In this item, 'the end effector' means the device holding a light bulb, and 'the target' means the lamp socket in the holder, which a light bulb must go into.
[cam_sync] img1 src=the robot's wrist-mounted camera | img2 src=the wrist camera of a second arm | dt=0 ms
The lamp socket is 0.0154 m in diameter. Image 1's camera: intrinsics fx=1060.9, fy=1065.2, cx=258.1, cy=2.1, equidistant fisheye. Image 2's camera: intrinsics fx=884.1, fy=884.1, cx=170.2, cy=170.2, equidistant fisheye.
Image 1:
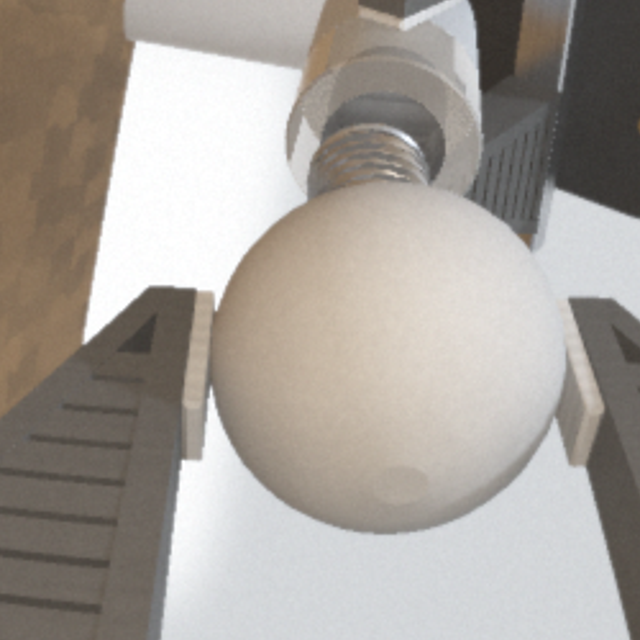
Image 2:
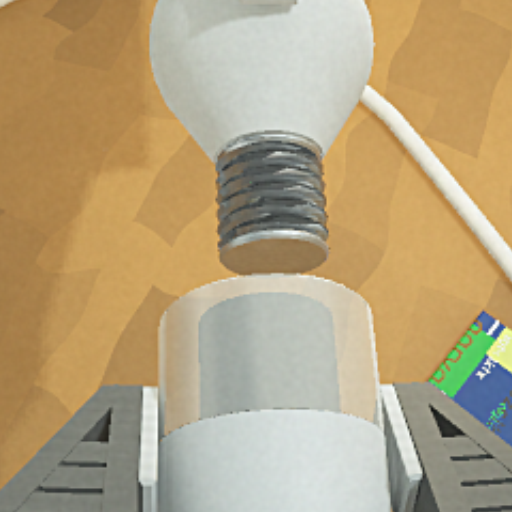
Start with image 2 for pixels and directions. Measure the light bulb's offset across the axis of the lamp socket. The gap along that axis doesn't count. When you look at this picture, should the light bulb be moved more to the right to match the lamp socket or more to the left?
left
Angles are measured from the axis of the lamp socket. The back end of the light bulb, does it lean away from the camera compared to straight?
No
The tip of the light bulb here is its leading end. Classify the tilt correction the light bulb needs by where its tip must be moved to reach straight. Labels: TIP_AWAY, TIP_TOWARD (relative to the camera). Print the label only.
TIP_TOWARD
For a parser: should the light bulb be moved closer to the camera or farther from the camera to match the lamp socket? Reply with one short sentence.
It should be moved closer to the camera.
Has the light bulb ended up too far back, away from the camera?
Yes
